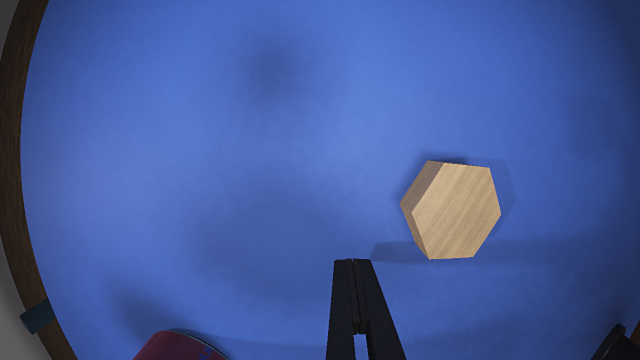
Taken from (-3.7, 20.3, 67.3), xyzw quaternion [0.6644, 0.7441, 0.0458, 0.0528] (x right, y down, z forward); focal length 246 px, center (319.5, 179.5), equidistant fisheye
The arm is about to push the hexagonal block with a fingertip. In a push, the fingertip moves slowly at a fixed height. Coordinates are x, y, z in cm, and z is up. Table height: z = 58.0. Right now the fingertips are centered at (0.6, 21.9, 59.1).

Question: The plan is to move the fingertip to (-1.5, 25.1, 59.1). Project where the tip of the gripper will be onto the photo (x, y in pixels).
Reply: (442, 219)

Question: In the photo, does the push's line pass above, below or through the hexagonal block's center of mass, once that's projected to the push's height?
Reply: Through it

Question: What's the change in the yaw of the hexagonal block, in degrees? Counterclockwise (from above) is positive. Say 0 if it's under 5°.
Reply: 0

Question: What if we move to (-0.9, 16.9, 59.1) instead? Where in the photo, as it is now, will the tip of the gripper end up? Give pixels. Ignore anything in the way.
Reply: (222, 211)

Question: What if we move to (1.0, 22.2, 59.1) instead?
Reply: (358, 277)

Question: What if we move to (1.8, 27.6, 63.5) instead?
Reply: (523, 353)
